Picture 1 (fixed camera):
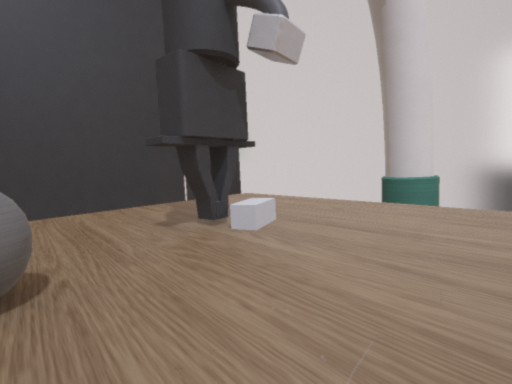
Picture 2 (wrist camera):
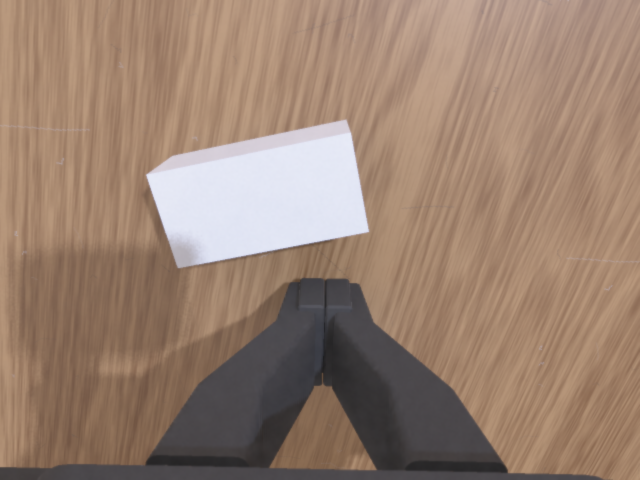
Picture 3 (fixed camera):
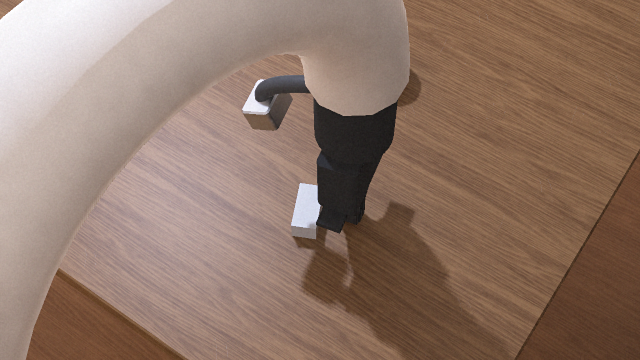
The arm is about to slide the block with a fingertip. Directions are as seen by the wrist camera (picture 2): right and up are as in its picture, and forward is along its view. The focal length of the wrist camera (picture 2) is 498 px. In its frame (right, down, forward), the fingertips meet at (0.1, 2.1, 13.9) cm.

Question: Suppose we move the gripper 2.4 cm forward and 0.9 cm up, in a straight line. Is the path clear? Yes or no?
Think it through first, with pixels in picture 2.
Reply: Path of the gripper's tip: (323, 315) to (323, 275)
Height above the table: 0.6 cm to -2.0 cm
After 0.6 cm, a finger hits the table at (342, 339).
Answer: No

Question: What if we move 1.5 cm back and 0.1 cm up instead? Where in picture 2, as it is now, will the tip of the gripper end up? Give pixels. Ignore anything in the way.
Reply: (324, 320)

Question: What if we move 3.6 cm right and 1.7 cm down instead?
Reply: (452, 377)
